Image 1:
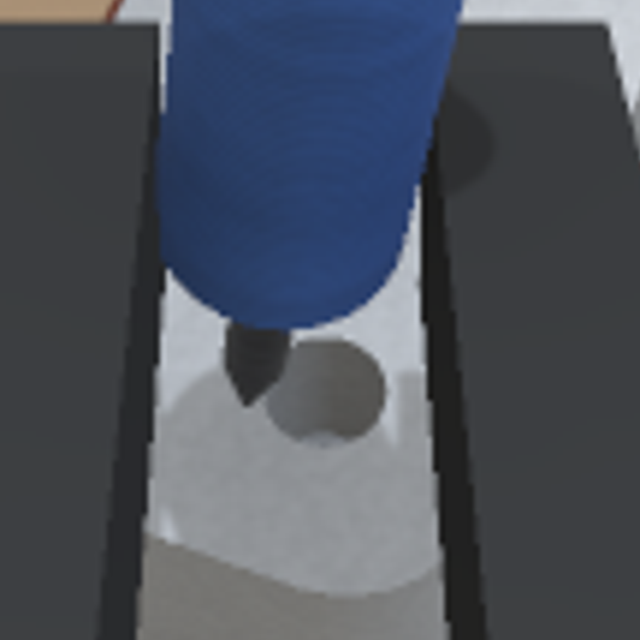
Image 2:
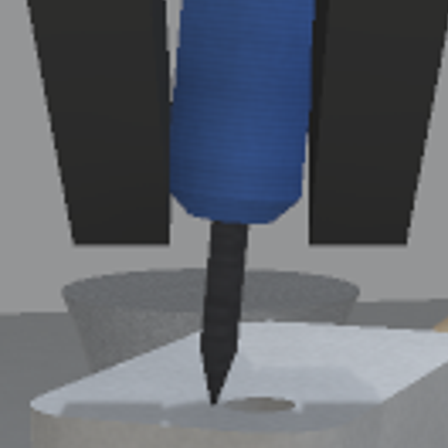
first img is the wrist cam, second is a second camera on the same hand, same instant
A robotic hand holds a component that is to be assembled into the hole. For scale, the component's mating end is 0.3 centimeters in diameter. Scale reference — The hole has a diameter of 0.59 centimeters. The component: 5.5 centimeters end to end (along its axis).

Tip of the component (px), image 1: (247, 403)
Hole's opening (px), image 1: (324, 391)
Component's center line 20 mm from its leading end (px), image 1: (285, 182)
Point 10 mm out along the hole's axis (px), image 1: (327, 288)
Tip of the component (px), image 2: (213, 404)
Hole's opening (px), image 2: (259, 404)
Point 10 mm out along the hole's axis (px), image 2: (259, 281)
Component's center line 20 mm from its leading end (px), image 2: (236, 156)
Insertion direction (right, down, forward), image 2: [0.00, 0.99, 0.13]
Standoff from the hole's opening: 0 mm
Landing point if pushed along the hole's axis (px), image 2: (213, 406)
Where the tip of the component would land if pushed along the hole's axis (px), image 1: (247, 405)
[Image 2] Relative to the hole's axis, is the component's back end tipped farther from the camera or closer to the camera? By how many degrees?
0.4° farther
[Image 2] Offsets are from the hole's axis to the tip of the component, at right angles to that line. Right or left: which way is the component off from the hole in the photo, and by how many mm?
Left, 4 mm
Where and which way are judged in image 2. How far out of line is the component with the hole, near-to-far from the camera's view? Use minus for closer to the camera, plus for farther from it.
-1 mm
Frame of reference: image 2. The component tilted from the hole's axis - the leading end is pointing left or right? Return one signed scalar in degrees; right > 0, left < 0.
-5.3
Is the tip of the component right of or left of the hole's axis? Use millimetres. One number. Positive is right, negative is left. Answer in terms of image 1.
-4
